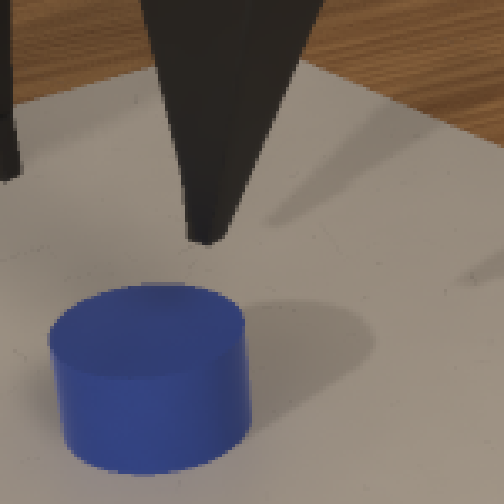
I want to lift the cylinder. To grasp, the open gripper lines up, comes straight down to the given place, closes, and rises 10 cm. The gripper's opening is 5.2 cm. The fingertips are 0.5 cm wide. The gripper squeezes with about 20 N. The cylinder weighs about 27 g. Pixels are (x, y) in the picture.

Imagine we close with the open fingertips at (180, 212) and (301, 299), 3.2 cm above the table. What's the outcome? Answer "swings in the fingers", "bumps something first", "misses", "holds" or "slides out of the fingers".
misses
